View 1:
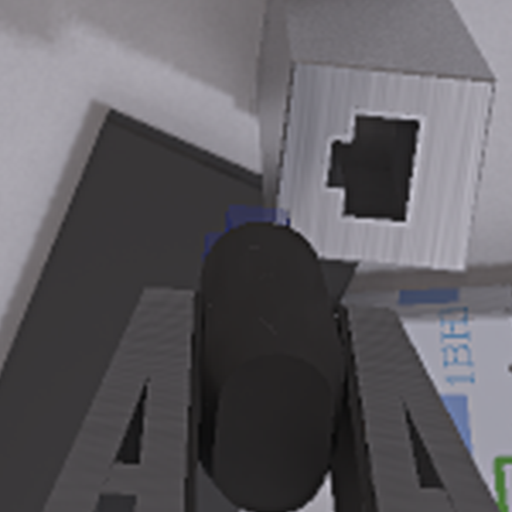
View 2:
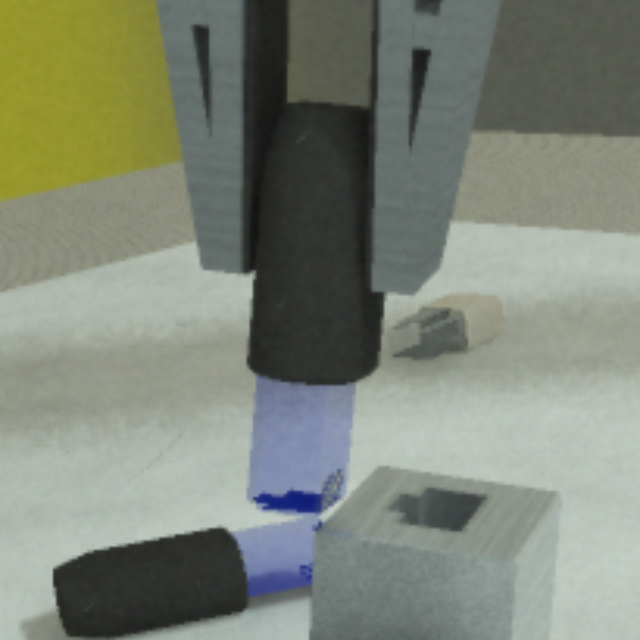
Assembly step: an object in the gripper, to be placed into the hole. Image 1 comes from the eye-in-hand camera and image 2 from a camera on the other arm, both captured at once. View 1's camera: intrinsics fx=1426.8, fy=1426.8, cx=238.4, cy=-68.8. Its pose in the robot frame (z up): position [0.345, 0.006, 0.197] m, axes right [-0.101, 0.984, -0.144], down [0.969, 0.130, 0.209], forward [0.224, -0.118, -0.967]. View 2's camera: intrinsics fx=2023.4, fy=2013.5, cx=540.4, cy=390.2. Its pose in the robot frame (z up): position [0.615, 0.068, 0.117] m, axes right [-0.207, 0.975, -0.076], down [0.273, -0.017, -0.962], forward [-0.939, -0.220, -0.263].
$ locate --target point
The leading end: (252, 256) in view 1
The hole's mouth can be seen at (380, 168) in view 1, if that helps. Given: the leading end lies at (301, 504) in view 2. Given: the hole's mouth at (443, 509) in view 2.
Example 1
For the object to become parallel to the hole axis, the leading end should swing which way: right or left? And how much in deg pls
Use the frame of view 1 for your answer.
right, 2°
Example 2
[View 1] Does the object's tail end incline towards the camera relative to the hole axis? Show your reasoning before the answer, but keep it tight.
If it were straight, the object would be seen about 26° from end-on
It's seen about 19° from end-on
Its tail end leans 26 - 19 = 7° towards the camera, so its leading end points away from the camera
So: yes
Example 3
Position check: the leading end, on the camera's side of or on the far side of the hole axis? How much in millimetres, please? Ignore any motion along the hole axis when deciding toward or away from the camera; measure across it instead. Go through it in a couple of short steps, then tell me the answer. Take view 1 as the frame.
View 1: leading end at (252, 256), hole at (380, 168)
View 2: leading end at (301, 504), hole at (443, 509)
Let g be the gap along the axis, d the offset away from view 1's camera, and s the offset to the right in view 1
s ≈ -15.7 mm
In view 1 it looks 5.7 mm out along the axis: 0.4 g + 0.91 d + 0.11 s = 5.7
In view 2 it looks -0.4 mm out along the axis: 0.94 g - 0.35 d + 0.01 s = -0.4
Solving: g = 2.4 mm, d = 7.1 mm
So: far side, 7.1 mm
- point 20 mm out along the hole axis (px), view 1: (403, 247)
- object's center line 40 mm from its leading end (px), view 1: (271, 416)
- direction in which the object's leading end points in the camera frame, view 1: [-0.03, -0.11, 0.99]
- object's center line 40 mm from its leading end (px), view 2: (333, 140)
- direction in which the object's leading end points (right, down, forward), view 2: [-0.11, 0.98, 0.18]
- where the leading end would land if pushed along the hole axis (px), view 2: (300, 524)
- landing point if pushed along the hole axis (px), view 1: (252, 246)
